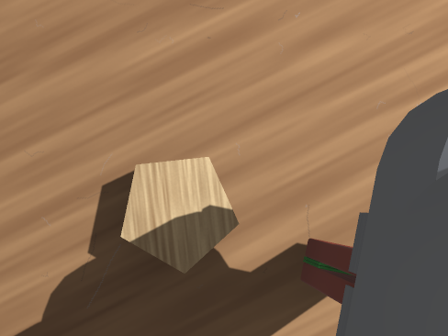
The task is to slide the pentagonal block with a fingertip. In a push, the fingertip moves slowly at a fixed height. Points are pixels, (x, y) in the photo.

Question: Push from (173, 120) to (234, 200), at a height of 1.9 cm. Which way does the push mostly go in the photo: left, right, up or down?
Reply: down

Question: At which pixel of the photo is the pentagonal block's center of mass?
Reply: (177, 210)

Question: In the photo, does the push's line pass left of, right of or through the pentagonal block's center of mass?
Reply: Right of it

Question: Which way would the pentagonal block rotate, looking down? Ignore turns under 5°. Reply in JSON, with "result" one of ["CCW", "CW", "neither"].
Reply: {"result": "CW"}
